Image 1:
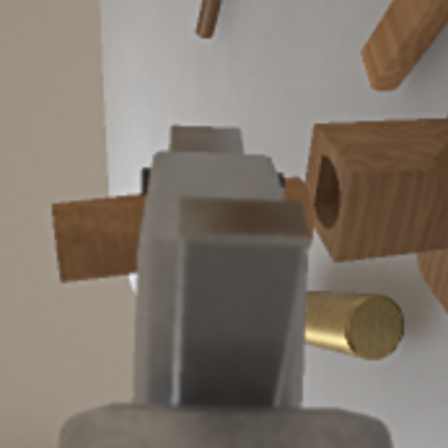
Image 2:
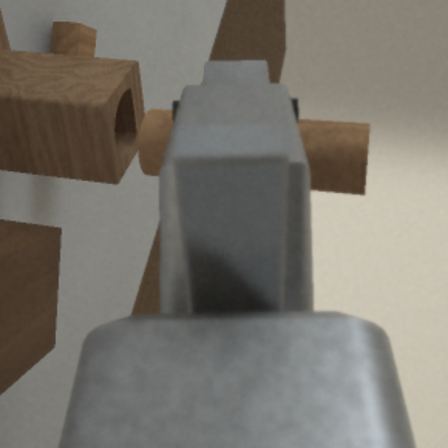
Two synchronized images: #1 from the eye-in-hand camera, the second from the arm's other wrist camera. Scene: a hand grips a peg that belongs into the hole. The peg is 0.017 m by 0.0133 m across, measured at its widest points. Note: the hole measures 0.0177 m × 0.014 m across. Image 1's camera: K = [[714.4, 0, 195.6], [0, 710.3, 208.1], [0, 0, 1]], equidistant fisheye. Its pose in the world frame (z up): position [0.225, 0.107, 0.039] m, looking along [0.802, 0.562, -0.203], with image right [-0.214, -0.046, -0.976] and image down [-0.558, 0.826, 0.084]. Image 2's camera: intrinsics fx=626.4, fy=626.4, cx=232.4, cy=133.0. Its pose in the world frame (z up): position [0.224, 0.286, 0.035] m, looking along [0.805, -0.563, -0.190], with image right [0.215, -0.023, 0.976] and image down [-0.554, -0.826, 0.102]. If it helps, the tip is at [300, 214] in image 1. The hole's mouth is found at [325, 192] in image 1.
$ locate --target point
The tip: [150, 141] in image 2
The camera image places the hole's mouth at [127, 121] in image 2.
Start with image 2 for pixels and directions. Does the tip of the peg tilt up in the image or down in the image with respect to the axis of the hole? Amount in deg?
down, 2°
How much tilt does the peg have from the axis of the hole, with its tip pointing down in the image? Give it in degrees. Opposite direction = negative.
2
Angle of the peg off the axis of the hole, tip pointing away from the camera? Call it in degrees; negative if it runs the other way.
1
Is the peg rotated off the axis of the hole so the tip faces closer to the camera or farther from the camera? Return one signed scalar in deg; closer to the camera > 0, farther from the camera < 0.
-1
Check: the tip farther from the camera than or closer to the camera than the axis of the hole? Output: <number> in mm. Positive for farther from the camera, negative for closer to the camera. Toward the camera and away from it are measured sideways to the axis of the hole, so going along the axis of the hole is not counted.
-6.3
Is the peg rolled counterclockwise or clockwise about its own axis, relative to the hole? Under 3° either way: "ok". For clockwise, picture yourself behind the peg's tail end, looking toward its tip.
ok
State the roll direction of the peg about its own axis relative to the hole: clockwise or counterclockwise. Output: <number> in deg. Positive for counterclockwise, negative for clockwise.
0
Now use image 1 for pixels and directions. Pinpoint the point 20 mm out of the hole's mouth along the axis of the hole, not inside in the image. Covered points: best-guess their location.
[243, 198]
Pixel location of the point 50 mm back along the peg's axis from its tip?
[74, 241]
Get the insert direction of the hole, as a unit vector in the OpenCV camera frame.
[0.98, -0.08, 0.20]
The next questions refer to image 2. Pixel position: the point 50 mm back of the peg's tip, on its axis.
[350, 158]
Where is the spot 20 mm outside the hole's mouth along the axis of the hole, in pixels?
[200, 129]
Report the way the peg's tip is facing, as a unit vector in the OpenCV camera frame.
[-0.97, -0.07, 0.21]
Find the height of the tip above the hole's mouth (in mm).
9.0 mm
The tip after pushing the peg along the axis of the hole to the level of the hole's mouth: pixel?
[116, 138]
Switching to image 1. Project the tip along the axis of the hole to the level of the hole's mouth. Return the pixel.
[337, 210]
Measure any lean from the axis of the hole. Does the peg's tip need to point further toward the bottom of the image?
Yes
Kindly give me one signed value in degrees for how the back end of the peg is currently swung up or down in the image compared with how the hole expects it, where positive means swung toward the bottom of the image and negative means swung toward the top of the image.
+2°
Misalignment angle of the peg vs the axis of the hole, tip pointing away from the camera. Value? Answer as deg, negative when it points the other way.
-1
